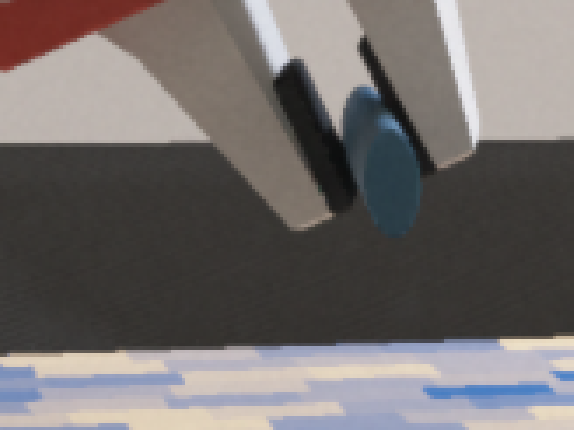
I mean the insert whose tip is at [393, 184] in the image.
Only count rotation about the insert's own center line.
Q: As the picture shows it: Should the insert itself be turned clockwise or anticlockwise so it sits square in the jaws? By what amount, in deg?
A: Anticlockwise, 21°

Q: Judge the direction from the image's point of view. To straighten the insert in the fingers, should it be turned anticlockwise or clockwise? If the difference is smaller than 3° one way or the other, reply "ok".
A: Anticlockwise
